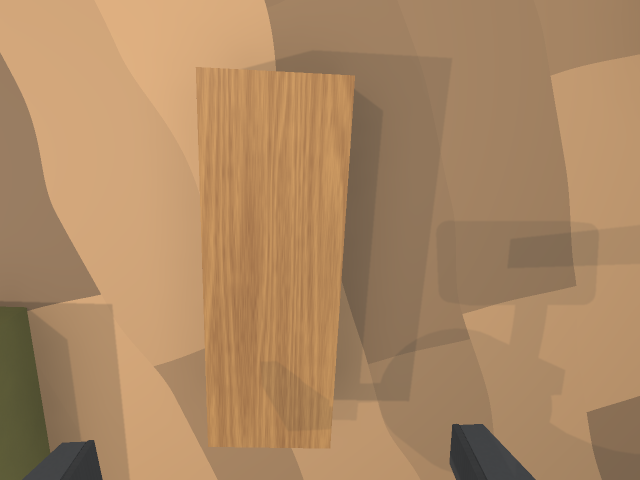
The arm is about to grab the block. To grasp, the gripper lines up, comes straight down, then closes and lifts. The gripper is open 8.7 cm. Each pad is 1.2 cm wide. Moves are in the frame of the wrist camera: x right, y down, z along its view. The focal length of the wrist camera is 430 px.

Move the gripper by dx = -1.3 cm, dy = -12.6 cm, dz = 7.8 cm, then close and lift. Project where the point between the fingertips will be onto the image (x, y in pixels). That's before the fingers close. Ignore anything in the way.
[264, 69]

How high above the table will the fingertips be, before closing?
1.5 cm

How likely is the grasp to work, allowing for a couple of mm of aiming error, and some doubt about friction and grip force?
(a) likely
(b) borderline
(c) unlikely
b
